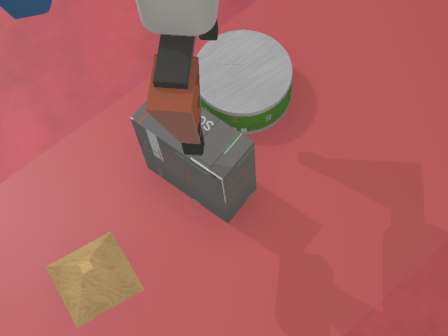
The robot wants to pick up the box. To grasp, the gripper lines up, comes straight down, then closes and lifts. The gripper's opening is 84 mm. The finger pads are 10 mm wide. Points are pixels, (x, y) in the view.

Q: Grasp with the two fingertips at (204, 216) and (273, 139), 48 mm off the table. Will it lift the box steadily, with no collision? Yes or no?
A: Yes
